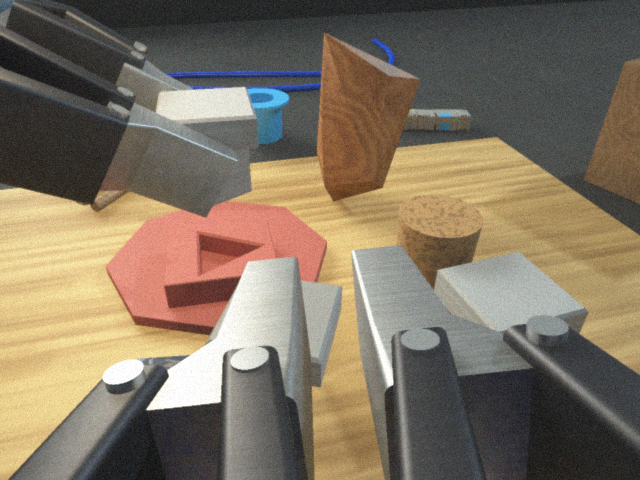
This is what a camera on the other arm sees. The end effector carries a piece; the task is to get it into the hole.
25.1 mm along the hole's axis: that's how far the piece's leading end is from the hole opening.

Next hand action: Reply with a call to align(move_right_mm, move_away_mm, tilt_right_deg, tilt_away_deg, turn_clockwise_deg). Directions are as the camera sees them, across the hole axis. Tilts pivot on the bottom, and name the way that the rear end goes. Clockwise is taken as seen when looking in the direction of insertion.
align(-0.8, -0.9, 0, 0, 0)
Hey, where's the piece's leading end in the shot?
[215, 194]
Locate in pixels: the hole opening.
[220, 249]
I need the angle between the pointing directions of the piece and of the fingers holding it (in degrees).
58.5
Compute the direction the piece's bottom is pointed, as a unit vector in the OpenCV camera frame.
[-0.01, 0.83, 0.56]
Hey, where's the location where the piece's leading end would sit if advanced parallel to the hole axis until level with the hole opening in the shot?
[222, 248]
